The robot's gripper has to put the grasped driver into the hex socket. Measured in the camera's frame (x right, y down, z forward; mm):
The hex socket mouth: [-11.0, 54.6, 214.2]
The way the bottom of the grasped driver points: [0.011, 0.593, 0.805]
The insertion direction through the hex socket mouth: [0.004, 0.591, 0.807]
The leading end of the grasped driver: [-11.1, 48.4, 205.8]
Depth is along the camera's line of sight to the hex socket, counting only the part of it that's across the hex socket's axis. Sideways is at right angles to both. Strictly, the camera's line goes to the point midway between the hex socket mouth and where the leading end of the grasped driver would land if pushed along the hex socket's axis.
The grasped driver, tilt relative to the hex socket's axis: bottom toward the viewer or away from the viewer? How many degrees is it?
0 deg
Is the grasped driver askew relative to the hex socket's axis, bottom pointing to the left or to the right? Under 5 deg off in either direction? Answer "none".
none
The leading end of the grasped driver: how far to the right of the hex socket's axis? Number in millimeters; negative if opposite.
-0.1
